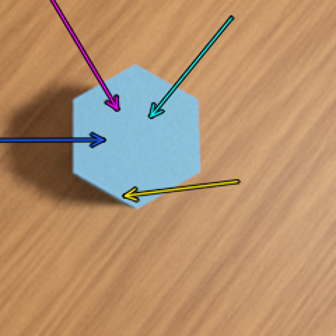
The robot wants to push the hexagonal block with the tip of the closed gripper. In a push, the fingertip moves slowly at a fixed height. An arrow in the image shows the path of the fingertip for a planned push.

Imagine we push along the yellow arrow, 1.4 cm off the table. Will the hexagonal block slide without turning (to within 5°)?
No
